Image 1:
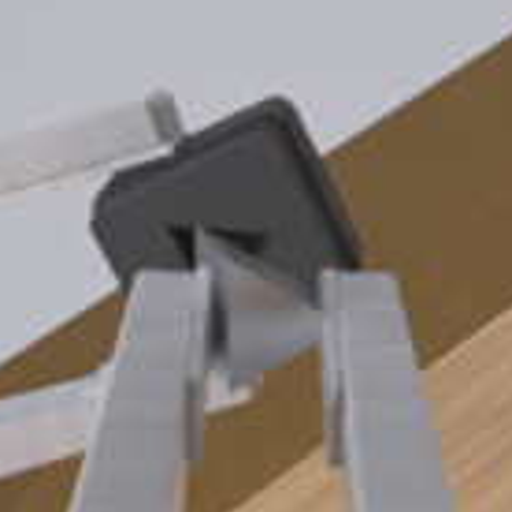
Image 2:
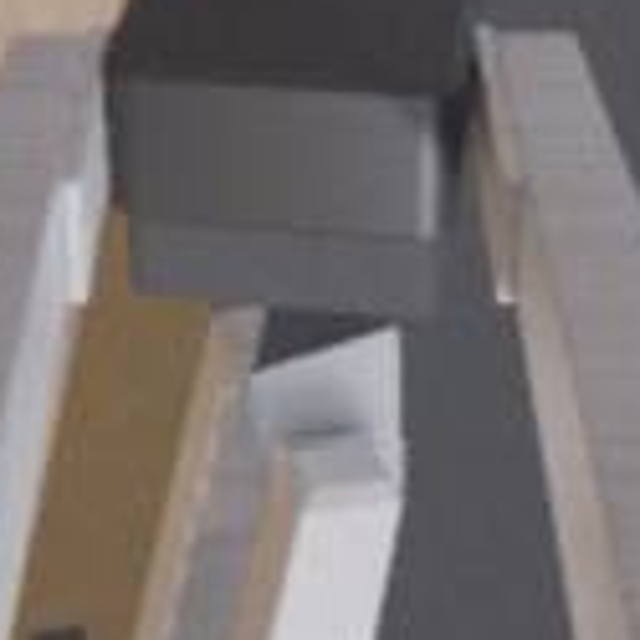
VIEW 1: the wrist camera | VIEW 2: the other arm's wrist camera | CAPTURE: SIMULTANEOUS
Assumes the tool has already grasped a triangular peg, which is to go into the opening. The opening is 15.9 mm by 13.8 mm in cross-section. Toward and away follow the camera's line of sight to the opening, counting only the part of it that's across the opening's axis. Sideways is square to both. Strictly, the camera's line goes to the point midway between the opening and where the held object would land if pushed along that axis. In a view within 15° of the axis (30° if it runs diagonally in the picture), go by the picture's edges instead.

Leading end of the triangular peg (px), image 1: (229, 282)
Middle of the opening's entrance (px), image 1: (219, 260)
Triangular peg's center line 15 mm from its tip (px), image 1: (246, 303)
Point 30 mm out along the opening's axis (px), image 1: (191, 330)
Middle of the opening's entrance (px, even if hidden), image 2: (303, 210)
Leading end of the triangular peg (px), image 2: (309, 316)
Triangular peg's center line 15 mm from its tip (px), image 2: (316, 402)
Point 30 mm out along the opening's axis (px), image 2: (305, 456)
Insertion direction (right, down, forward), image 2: [-0.01, -0.88, -0.48]
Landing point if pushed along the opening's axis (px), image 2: (308, 190)
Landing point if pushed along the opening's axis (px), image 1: (240, 250)
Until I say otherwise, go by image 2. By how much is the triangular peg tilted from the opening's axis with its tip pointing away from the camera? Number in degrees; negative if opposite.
-16
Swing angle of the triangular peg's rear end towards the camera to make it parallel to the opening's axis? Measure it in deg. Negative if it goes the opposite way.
16
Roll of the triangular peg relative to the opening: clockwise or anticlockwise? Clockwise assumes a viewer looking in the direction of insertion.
Clockwise
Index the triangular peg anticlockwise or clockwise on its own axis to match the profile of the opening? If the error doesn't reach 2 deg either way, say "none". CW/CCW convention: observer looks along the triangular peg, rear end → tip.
Anticlockwise
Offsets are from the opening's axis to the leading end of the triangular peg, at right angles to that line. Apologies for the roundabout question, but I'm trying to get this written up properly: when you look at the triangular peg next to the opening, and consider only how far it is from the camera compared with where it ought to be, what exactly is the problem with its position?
It's too far from the camera
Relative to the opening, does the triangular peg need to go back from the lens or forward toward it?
Forward toward the lens, 3.3 mm.
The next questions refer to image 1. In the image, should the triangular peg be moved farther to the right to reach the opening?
No
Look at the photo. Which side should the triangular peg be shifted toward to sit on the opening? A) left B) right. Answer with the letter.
A
